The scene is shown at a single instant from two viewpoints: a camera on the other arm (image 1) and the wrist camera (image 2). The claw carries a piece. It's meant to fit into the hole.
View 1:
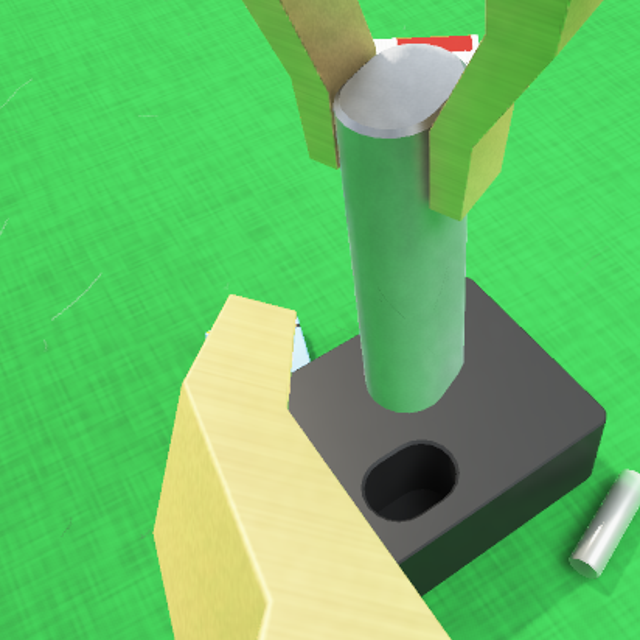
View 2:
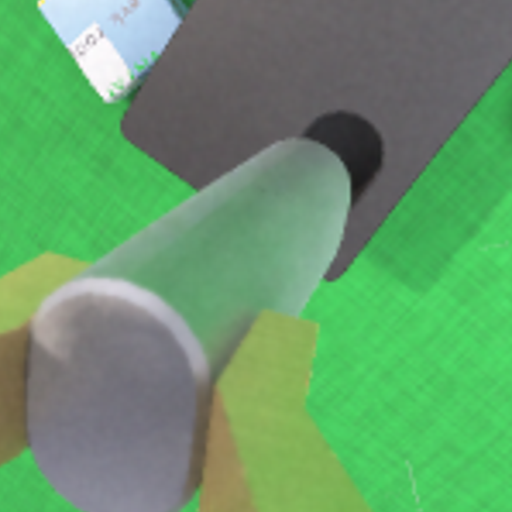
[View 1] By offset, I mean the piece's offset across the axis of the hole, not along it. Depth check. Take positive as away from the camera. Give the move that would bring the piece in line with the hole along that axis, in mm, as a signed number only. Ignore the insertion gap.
-2
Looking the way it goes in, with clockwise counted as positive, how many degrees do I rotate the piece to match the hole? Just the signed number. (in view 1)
+22
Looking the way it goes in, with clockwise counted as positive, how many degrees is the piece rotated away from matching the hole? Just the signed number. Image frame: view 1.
-22
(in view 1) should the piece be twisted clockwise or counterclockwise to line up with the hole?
clockwise
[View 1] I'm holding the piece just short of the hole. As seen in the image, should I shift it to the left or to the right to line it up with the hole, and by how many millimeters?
To the left, 3 mm
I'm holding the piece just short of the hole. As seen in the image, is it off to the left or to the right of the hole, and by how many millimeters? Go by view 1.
To the right, 3 mm
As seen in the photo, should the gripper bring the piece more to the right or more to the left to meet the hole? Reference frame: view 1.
It should bring it more to the left.
